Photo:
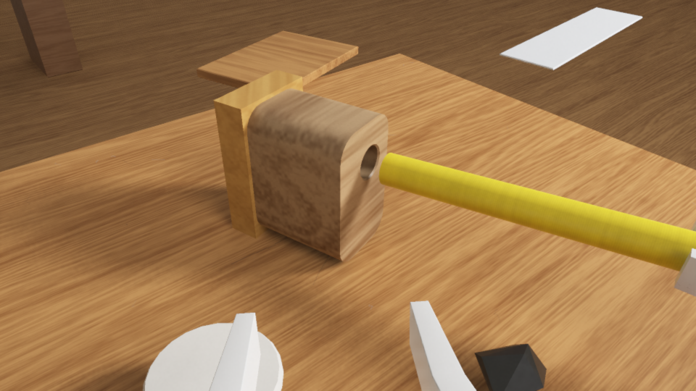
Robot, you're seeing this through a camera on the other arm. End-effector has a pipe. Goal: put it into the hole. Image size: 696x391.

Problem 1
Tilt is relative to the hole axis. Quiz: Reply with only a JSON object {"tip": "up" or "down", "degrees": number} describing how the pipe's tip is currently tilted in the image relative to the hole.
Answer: {"tip": "down", "degrees": 3}
